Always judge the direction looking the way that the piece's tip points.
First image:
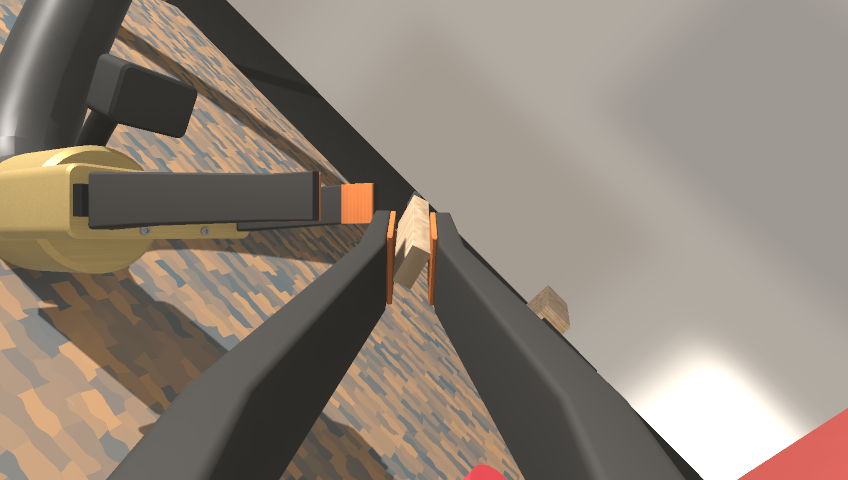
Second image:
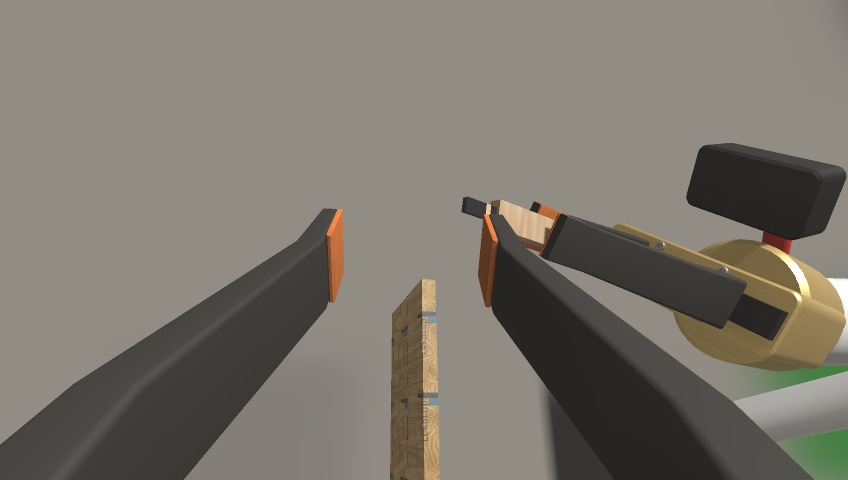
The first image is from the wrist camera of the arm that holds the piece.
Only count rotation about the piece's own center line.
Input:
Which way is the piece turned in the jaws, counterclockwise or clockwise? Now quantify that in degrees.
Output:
clockwise, 26°
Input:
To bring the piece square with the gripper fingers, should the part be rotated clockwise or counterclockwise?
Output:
counterclockwise
